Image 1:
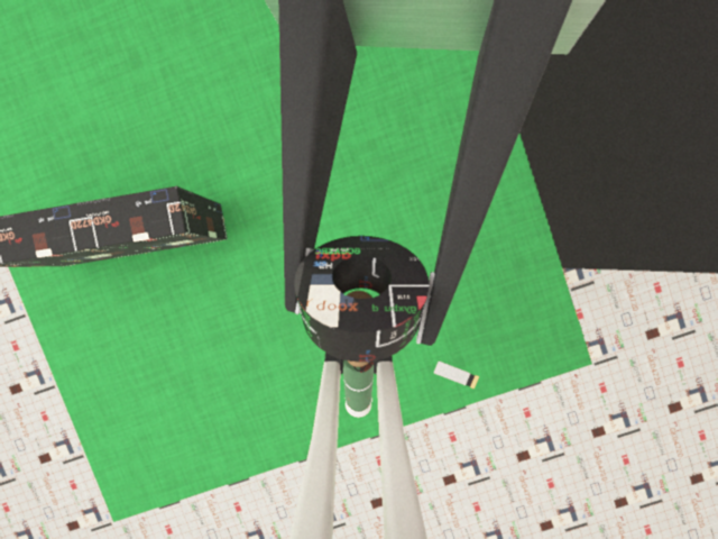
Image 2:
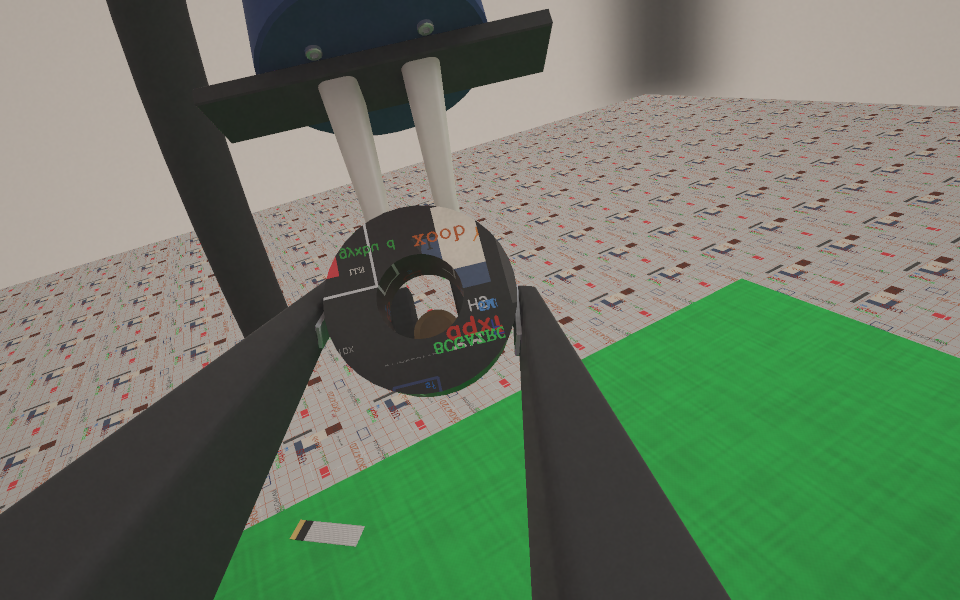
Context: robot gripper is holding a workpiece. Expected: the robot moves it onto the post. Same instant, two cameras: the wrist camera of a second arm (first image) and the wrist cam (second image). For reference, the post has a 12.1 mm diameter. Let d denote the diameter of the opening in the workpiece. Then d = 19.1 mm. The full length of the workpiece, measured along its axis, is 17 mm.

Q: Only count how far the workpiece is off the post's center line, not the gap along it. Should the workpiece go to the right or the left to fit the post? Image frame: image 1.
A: It should go to the left.
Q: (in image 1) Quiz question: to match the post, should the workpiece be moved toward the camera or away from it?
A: Away from it
